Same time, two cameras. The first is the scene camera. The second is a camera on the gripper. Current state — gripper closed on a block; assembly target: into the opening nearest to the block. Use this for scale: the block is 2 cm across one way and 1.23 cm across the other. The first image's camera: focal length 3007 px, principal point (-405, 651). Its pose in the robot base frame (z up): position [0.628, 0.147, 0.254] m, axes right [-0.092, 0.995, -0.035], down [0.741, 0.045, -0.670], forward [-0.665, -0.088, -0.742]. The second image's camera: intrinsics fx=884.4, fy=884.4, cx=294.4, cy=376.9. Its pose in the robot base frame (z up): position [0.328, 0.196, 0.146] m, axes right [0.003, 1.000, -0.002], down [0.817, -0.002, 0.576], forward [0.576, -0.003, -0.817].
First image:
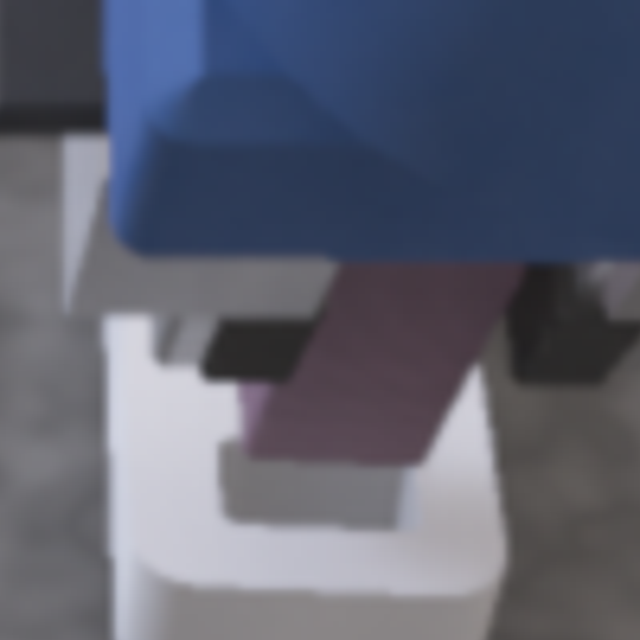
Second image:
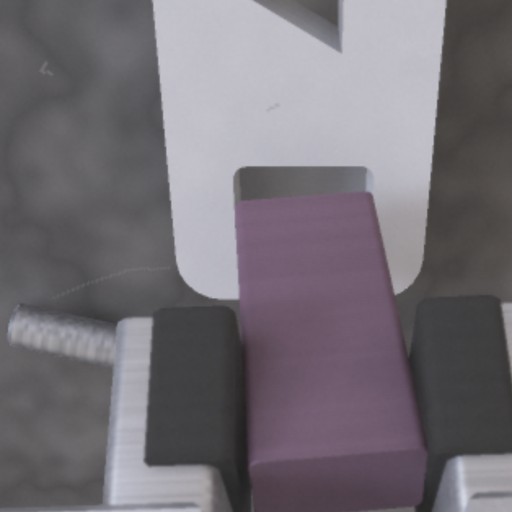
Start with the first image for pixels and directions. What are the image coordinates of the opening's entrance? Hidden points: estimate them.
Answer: (317, 483)
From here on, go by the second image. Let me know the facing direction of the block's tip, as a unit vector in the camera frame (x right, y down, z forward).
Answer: [-0.08, -0.76, 0.65]
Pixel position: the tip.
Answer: (304, 228)
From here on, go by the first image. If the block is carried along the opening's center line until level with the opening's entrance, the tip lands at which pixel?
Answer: (318, 477)
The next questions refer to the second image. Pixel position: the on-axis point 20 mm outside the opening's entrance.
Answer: (304, 269)
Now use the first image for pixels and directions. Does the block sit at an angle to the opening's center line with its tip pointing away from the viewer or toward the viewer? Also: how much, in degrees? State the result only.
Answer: 13 deg away
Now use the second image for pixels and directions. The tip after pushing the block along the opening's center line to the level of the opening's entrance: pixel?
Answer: (304, 202)
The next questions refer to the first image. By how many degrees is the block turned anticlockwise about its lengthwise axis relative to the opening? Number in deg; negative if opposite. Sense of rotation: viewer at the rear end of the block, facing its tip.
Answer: 2
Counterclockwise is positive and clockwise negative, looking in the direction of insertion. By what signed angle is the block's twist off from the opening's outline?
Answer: +2°
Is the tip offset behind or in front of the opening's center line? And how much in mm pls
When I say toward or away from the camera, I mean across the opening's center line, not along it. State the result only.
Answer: 1 mm behind
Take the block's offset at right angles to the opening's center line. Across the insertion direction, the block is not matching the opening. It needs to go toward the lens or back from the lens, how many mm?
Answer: Toward the lens, 1 mm.
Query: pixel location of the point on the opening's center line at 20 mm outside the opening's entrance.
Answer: (345, 349)
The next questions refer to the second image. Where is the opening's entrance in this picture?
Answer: (303, 209)
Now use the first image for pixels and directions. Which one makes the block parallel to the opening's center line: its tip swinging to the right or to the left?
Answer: right
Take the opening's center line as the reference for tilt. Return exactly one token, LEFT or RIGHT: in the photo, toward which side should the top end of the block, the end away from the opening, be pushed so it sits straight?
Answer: LEFT
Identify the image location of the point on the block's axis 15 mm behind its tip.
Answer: (365, 340)
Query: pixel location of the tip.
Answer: (330, 416)
